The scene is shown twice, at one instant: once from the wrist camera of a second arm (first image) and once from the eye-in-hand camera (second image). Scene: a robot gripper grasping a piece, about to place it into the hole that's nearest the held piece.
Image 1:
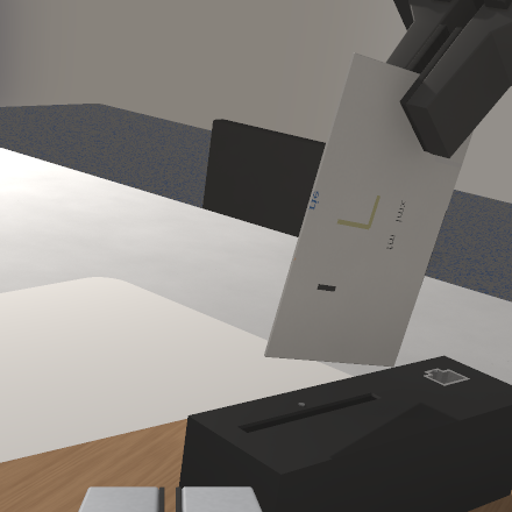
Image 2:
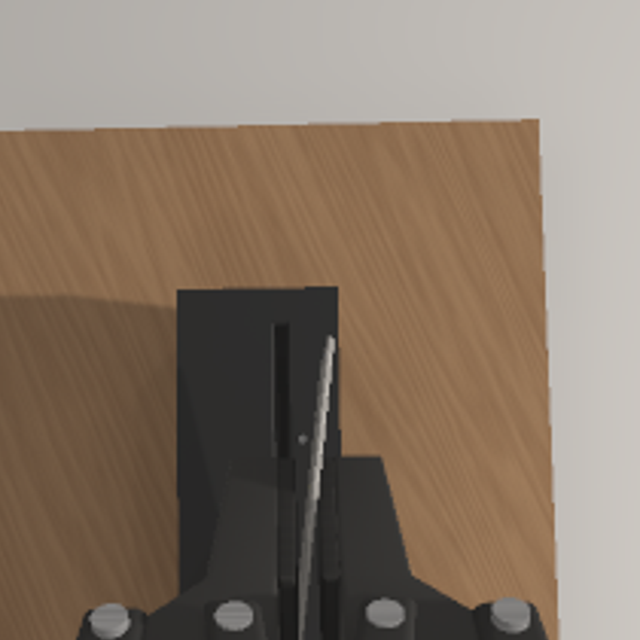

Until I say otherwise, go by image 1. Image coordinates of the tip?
[331, 361]
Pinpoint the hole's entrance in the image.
[313, 411]
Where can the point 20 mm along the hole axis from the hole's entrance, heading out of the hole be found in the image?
[324, 349]
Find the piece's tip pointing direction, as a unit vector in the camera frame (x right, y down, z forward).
[-0.25, 0.92, 0.31]
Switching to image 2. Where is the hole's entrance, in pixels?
[281, 439]
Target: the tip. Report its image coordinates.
[310, 484]
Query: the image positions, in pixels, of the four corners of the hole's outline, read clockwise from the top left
[273, 324], [286, 324], [289, 557], [276, 557]
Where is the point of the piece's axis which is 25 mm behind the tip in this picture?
[310, 493]
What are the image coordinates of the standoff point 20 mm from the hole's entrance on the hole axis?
[279, 425]
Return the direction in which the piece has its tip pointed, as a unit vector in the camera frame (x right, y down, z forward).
[0.02, -0.07, 1.00]
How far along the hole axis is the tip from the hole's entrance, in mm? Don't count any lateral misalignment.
11.5 mm
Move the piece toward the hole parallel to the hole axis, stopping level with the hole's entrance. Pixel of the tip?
[310, 489]
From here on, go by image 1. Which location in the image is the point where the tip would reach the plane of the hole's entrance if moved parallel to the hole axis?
[325, 396]
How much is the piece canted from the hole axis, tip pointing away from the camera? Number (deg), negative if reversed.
-8
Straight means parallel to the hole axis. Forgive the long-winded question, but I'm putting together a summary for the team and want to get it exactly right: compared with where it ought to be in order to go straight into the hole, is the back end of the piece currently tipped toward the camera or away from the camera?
Away
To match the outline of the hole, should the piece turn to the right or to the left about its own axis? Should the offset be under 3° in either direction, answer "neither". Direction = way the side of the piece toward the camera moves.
Right
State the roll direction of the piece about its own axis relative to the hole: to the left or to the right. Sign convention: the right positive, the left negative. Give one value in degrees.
-7
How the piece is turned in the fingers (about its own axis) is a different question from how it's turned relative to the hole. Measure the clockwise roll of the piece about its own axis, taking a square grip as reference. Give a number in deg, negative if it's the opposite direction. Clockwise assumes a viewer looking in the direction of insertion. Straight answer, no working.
7
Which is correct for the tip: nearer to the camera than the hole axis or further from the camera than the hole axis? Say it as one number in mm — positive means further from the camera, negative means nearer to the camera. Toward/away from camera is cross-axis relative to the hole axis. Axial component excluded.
13.7
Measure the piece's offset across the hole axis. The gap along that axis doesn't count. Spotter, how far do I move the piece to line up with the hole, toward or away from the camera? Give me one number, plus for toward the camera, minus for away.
+13.7 mm
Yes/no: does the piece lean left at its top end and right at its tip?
no
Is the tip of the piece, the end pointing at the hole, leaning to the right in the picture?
No
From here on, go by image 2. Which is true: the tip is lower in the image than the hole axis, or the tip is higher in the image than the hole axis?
Lower
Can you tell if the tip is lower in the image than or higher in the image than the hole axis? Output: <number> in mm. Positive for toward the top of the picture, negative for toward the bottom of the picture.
-12.1
